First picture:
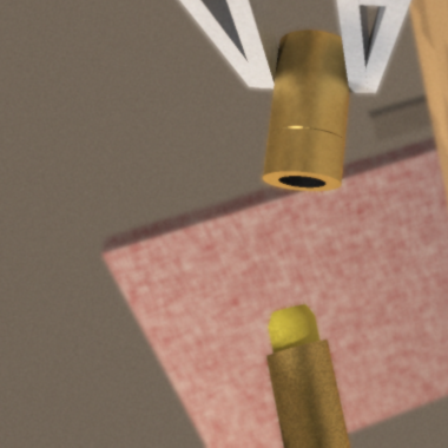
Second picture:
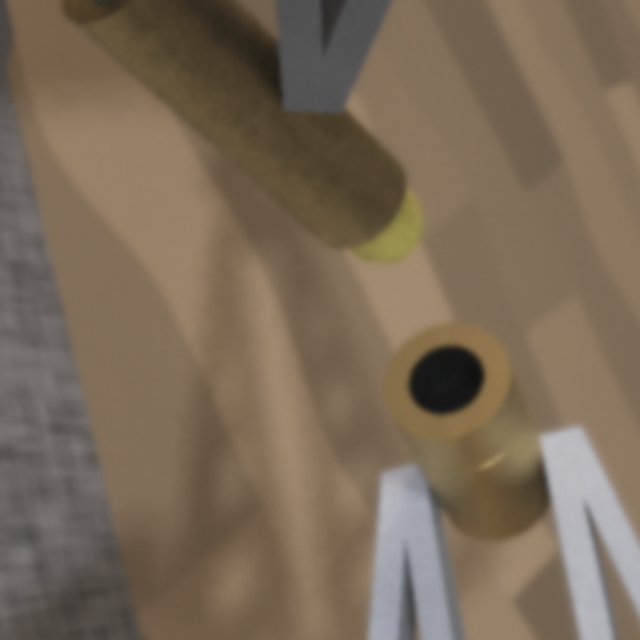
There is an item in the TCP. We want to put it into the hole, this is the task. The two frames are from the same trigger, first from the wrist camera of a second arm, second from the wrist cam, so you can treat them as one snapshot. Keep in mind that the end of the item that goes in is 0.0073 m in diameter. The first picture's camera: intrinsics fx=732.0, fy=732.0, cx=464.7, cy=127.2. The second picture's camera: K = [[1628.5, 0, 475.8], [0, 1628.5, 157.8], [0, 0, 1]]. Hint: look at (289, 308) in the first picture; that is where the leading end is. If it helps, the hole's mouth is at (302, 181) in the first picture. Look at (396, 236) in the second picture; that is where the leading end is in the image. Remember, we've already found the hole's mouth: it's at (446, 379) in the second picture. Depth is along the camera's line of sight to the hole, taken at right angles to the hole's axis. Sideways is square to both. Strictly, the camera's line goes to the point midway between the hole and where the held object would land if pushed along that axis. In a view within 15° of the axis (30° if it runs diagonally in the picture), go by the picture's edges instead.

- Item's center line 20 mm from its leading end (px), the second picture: (261, 109)
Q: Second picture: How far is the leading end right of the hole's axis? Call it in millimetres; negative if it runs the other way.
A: 1.4
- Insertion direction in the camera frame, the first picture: [0.03, -0.95, 0.33]
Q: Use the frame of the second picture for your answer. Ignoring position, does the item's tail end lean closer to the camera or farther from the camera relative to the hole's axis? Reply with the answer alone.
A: Farther
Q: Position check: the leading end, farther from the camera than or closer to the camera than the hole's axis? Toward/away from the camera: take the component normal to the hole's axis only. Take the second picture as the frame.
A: Farther
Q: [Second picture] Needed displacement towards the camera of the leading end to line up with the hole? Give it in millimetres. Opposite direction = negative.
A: 3.2
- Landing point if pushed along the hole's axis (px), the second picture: (447, 347)
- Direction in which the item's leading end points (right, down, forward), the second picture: [0.50, 0.53, 0.69]
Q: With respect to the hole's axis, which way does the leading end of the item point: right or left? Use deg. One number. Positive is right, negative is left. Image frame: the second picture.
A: 16
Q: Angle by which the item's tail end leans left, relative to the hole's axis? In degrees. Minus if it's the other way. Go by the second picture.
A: 16
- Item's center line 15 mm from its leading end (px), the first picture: (309, 407)
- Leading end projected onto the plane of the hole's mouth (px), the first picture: (302, 187)
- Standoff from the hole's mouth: 19.5 mm
